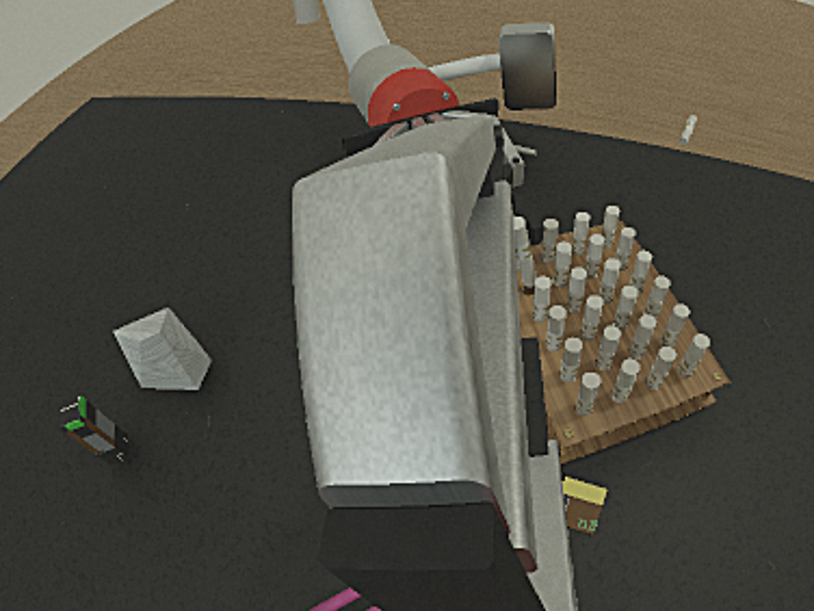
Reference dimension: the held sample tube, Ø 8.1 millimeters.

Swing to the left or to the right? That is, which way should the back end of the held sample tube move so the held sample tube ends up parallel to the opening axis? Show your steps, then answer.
Lower end at (529, 281)
30 mm back along its center line: (522, 248)
If it were straight, that would be at (531, 242)
The difference has a component of 9.0 px to the left
At about 1.99 px/mm, that's 9.0 / 1.99 = 4.5 mm
Its back end leans asin(4.5 / 30) = 9° that way, so its lower end points to the right
Answer: Right

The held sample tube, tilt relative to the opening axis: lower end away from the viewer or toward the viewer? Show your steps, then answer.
If it were straight, the held sample tube would be seen about 41° from end-on
It's seen about 34° from end-on
Its back end leans 41 - 34 = 7° toward the viewer, so its lower end points away from the viewer
Answer: Away

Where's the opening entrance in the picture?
(528, 289)

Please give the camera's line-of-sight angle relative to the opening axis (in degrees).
40°

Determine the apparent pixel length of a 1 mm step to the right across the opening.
1.8

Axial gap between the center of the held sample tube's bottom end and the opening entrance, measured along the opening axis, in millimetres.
6.8 mm

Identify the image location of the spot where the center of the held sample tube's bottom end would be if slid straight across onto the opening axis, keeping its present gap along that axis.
(528, 281)

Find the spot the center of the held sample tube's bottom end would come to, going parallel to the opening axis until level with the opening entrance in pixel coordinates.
(529, 289)
